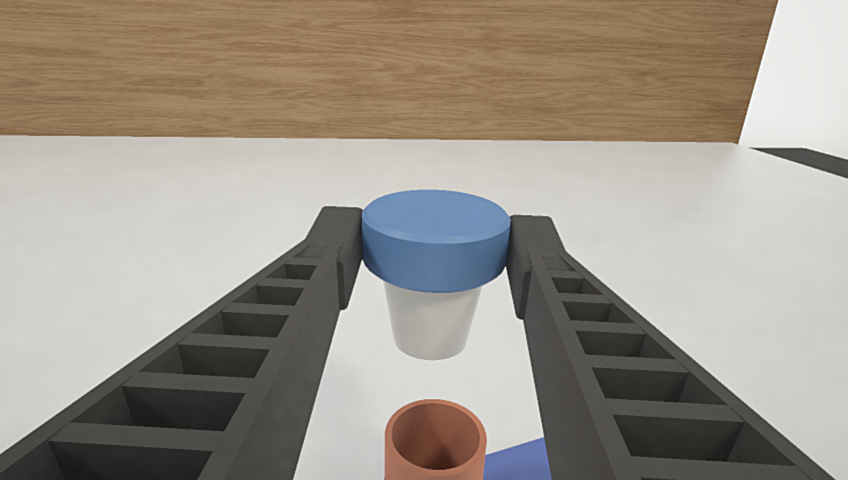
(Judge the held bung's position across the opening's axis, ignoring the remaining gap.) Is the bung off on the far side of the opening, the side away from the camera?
Yes

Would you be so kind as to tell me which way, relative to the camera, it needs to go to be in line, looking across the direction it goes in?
Toward the camera

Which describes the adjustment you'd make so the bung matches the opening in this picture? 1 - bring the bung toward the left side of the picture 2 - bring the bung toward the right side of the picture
2

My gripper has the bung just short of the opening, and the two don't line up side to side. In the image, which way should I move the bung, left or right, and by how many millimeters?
Right, 2.6 mm
